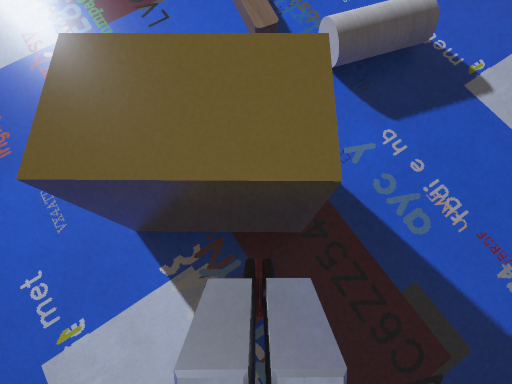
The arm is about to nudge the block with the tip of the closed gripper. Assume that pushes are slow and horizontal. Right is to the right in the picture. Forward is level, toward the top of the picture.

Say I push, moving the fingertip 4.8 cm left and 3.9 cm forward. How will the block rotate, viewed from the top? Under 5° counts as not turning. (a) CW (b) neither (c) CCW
a

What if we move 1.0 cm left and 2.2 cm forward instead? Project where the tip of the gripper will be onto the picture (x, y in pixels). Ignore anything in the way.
[238, 227]

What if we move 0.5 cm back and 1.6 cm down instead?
[259, 286]

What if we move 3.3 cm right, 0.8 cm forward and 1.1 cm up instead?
[335, 254]

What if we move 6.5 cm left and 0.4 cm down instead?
[122, 275]

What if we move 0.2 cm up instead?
[259, 275]
